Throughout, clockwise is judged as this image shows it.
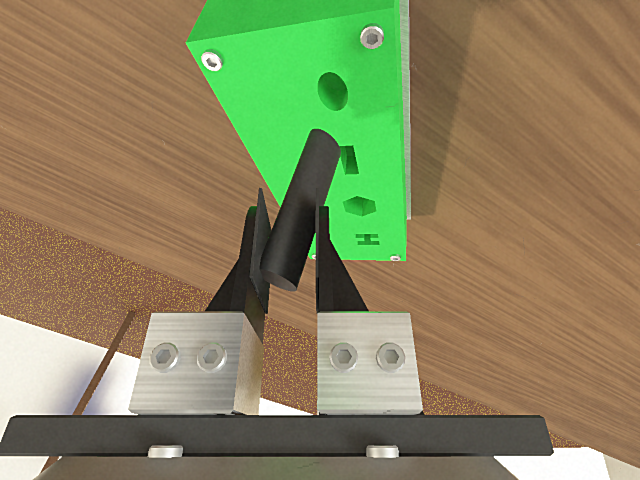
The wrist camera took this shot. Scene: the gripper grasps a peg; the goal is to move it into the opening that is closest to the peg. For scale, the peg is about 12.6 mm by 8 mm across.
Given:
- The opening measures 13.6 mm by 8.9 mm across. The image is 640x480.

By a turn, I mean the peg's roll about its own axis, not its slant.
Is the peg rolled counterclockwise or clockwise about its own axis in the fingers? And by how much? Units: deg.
Counterclockwise, 32°

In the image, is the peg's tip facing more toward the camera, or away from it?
Away
